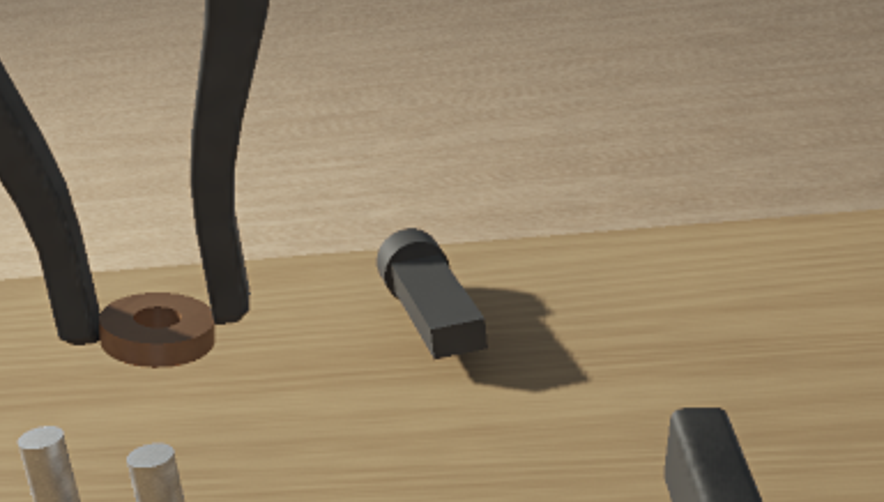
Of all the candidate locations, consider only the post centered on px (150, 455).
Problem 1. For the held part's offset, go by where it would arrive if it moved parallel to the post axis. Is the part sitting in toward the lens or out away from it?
out

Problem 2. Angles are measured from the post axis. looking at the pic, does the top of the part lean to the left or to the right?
right

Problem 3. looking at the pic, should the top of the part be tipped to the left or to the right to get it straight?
left

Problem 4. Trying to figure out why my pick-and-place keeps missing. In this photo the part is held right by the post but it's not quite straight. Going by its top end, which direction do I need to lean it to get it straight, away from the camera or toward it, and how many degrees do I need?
Away from the camera, 4°

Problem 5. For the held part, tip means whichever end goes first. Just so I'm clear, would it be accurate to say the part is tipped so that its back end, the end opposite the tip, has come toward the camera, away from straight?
Yes

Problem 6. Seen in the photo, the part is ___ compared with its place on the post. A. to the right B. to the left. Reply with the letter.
A
